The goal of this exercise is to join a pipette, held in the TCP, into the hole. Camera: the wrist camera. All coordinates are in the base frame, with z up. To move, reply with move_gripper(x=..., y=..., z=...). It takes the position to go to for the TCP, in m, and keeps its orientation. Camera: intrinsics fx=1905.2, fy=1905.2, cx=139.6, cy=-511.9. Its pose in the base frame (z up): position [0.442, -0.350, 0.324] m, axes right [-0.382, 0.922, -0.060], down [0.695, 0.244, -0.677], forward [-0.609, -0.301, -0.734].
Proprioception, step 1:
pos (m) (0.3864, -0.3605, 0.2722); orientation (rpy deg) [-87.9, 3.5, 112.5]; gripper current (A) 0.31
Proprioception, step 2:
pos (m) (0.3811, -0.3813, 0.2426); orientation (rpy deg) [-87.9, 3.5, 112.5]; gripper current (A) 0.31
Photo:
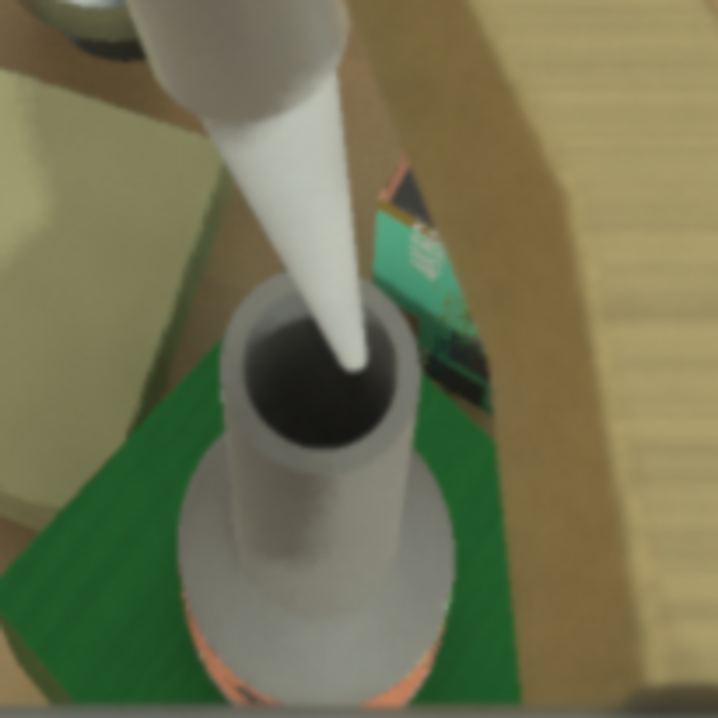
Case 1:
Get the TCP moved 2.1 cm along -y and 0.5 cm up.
move_gripper(x=0.3811, y=-0.4023, z=0.2476)

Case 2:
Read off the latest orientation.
[-87.9, 3.5, 112.5]

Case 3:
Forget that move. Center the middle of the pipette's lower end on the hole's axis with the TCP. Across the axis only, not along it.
move_gripper(x=0.3803, y=-0.3845, z=0.2426)

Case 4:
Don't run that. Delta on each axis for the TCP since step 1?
(-0.0053, -0.0208, -0.0296)

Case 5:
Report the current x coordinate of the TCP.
0.3811
